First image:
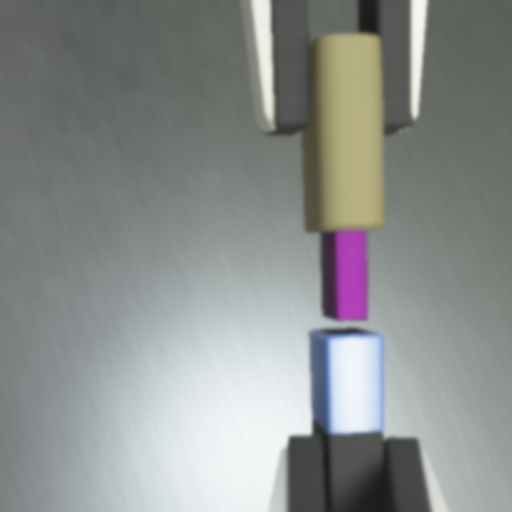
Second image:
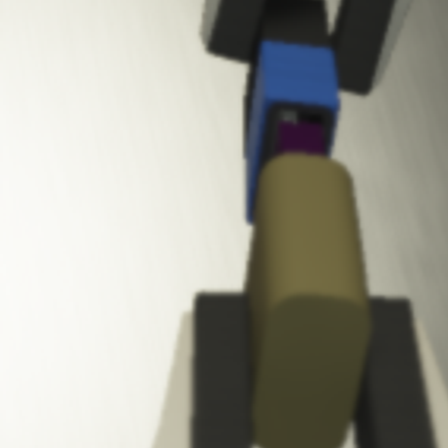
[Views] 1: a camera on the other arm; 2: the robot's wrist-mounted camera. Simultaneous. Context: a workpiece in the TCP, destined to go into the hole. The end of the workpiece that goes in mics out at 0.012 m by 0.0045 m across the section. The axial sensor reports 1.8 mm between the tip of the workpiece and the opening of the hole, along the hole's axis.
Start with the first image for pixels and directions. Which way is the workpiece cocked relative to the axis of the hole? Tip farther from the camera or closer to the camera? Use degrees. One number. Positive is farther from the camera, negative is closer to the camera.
0
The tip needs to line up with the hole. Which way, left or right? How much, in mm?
left, 0.1 mm
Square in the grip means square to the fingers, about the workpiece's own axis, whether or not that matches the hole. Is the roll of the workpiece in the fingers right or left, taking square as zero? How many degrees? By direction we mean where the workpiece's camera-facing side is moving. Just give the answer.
left, 5°
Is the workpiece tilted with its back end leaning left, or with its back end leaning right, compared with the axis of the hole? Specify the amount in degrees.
0°
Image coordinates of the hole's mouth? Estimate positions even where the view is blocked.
(344, 331)
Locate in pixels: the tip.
(344, 318)
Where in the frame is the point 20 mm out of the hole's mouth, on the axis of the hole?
(341, 184)
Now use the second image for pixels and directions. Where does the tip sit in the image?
(292, 174)
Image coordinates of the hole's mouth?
(292, 166)
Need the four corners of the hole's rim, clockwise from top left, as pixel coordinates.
(277, 109), (324, 114), (306, 220), (260, 215)
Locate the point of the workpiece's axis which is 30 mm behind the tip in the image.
(305, 341)
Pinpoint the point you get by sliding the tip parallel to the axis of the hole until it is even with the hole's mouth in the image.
(291, 165)
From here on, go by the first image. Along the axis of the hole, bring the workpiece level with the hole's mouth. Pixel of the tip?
(344, 331)
